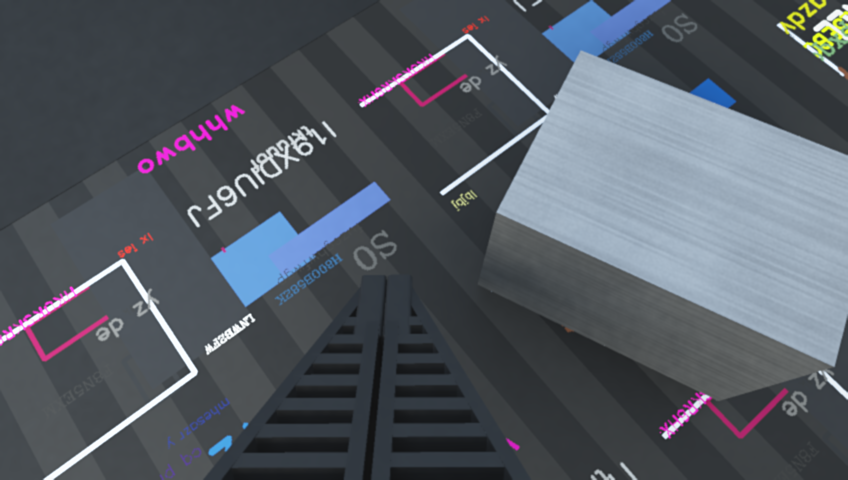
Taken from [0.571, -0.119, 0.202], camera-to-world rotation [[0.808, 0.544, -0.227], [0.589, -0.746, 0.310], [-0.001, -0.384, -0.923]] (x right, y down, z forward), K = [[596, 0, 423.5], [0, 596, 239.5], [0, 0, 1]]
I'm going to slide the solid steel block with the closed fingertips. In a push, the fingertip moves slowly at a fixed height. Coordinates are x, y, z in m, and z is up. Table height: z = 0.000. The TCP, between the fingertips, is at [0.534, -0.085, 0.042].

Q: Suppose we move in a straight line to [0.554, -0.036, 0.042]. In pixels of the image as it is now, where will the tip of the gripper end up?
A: [542, 205]

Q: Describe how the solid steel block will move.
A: It slides, and turns clockwise by about 20° (seen from above).
